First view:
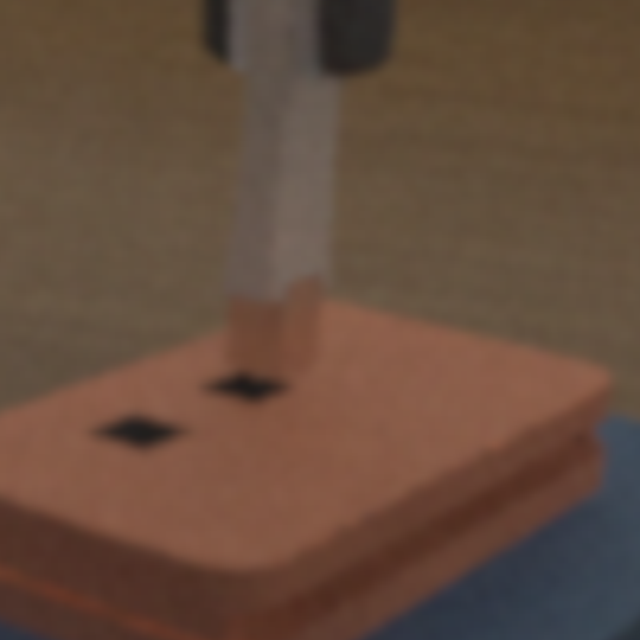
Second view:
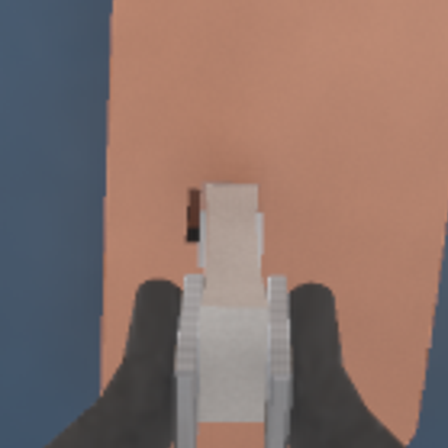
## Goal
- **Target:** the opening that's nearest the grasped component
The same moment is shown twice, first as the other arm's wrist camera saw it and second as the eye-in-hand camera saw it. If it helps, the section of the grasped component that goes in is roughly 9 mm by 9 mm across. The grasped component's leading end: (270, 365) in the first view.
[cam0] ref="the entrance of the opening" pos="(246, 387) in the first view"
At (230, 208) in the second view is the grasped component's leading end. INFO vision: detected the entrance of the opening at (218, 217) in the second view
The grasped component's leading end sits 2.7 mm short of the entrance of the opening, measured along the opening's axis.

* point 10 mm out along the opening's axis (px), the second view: (219, 246)
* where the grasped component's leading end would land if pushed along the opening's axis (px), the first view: (269, 384)
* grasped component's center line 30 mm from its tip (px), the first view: (289, 145)
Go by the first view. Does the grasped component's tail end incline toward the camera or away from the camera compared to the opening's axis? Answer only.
away
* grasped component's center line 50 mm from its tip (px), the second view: (232, 356)
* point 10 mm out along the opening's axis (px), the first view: (249, 316)
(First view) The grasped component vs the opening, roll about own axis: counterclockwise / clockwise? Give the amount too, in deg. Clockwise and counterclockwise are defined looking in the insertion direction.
counterclockwise, 2 deg
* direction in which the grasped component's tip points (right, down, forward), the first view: [-0.09, 0.97, 0.23]
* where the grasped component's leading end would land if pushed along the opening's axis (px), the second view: (229, 201)
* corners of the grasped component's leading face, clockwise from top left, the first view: (226, 363), (261, 354), (313, 366), (279, 376)
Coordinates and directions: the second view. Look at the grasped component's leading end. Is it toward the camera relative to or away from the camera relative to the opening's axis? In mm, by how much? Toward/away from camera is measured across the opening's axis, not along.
toward, 2.9 mm
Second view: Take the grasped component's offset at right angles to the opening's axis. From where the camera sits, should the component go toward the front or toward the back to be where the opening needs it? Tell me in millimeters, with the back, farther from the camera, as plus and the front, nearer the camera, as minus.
+2.9 mm
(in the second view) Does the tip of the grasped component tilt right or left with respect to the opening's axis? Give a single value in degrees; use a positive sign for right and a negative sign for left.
0
